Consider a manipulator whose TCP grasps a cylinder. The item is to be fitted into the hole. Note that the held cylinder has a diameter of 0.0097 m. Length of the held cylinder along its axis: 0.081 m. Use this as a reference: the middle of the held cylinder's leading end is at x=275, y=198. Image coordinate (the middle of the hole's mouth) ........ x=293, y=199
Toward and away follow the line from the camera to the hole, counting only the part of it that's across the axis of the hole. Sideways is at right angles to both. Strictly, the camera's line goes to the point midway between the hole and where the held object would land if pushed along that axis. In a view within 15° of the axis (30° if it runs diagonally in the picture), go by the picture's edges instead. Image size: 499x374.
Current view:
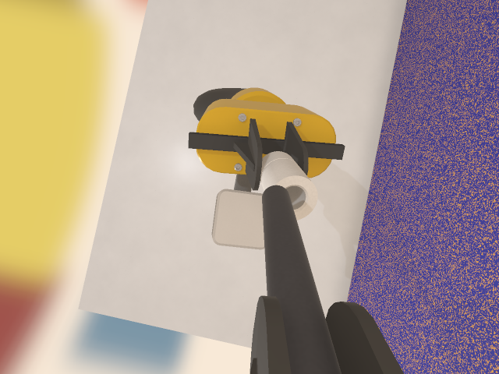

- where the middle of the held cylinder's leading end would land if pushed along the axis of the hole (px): x=271, y=189
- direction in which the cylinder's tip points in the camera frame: [0.02, -0.34, 0.94]
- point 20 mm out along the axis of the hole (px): x=308, y=224
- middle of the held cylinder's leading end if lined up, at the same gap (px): x=299, y=208
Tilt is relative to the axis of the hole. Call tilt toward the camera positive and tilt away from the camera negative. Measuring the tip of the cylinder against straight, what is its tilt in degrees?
-5°
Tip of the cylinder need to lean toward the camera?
Yes
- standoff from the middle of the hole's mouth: 8.5 mm
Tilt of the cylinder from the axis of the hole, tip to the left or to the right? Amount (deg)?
5 deg right
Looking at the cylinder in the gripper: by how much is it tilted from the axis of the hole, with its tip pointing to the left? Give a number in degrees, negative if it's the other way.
-5
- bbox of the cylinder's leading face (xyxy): [261, 185, 289, 210]
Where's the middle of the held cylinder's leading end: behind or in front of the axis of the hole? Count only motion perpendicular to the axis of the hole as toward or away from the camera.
in front
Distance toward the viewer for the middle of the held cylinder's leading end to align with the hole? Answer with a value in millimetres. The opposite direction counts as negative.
-7.9
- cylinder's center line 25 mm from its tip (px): x=281, y=233
